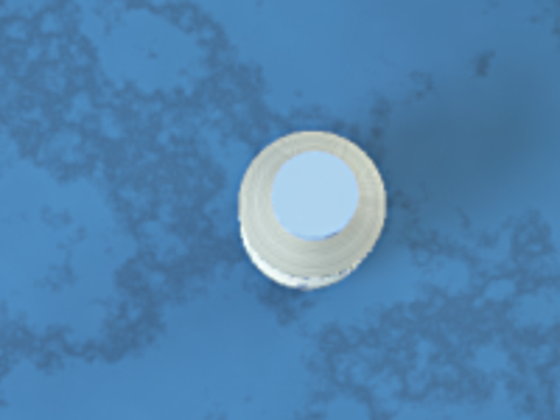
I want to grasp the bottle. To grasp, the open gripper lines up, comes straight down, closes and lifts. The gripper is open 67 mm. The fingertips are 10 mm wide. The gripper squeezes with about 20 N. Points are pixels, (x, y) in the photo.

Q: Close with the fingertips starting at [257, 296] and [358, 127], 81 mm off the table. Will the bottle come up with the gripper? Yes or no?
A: Yes
